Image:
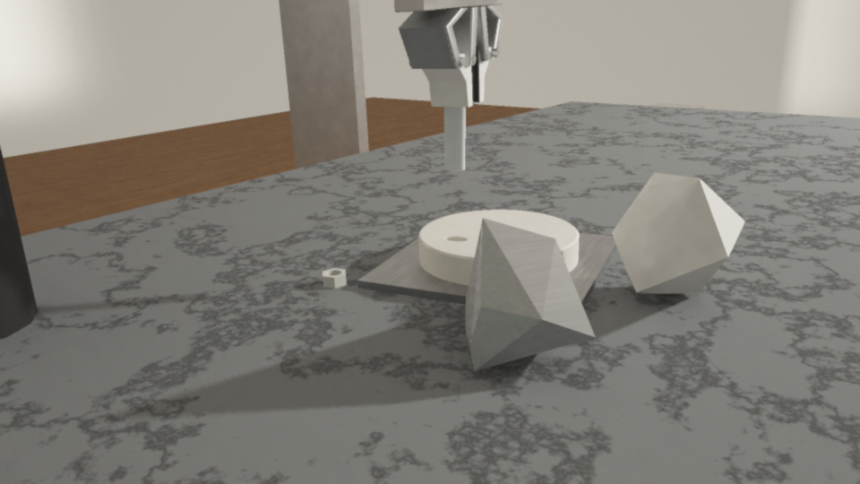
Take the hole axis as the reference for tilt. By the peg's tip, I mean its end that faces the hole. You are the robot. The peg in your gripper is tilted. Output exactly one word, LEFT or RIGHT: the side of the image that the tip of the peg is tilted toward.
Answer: LEFT

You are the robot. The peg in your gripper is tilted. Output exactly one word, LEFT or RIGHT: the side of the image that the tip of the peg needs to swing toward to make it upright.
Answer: RIGHT

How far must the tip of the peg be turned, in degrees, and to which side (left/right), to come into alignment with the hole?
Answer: 1.8 degrees, right
